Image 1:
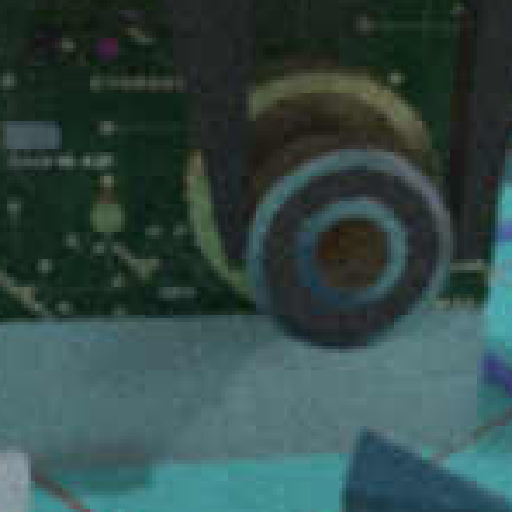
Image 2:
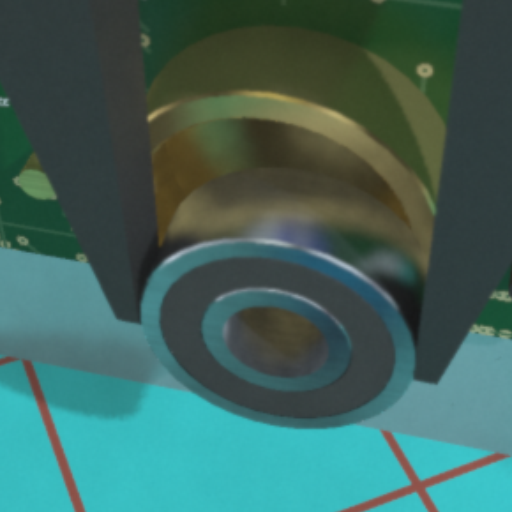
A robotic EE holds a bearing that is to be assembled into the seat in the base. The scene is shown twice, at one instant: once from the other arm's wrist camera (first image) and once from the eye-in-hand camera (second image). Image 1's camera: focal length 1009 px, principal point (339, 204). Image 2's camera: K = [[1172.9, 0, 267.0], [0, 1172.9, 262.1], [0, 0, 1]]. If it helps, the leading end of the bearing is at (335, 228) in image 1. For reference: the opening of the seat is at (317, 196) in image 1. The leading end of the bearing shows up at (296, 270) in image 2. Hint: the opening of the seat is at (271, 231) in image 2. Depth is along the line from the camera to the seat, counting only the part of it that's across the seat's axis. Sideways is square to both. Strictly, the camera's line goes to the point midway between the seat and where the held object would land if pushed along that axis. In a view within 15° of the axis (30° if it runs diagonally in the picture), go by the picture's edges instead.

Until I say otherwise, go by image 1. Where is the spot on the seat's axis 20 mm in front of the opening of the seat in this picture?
(338, 232)
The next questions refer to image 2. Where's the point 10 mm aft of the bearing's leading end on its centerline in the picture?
(281, 323)
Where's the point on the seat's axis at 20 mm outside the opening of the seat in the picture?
(232, 341)
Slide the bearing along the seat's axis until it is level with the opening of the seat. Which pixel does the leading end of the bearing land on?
(297, 267)
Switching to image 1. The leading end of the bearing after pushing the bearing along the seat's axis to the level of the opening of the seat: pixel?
(335, 227)
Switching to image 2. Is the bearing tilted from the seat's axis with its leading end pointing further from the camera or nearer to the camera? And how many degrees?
0 deg
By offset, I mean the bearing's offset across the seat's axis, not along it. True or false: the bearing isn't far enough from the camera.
False
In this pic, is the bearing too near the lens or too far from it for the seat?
Too far
